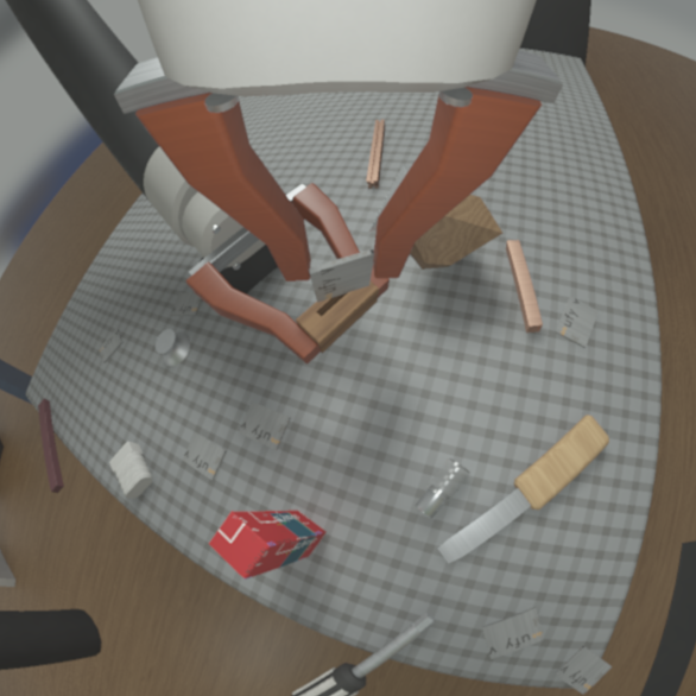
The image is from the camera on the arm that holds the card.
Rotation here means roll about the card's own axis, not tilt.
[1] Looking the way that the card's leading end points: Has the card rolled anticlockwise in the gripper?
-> Yes
